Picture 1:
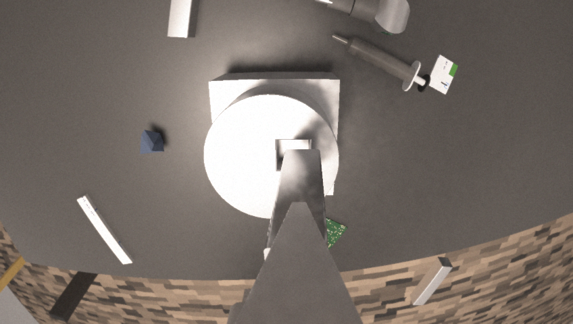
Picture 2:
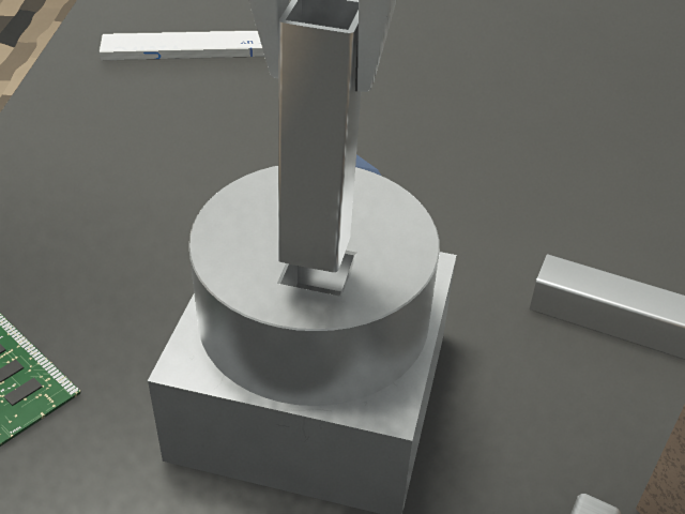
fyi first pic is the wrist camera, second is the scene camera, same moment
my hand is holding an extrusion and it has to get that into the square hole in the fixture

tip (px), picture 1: [302, 165]
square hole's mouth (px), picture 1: [293, 155]
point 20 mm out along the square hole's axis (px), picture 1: [292, 169]
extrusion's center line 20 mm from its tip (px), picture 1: [301, 181]
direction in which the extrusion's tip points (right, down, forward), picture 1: [0.07, -0.41, 0.91]
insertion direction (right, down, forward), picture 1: [0.03, -0.42, 0.91]
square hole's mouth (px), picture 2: [318, 267]
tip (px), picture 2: [314, 247]
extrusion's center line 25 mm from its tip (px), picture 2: [317, 186]
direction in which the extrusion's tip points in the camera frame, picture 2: [-0.05, 0.75, 0.66]
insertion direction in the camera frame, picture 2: [-0.03, 0.73, 0.68]
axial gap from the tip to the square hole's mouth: 14.2 mm
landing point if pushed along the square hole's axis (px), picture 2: [314, 278]
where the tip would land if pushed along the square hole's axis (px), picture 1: [302, 155]

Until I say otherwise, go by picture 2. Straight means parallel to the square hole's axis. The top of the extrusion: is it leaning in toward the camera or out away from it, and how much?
Out away from the camera, 2 degrees

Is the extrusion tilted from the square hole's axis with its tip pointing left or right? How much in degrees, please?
1° left

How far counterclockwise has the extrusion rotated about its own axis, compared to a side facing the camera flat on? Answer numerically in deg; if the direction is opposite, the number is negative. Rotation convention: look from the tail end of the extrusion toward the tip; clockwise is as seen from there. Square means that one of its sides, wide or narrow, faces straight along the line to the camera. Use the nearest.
-13

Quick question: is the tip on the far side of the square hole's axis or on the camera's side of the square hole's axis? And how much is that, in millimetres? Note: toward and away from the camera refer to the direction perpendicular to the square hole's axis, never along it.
5.5 mm to the camera's side

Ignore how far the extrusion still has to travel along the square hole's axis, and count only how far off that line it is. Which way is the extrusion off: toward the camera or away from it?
Toward the camera, 5.5 mm.
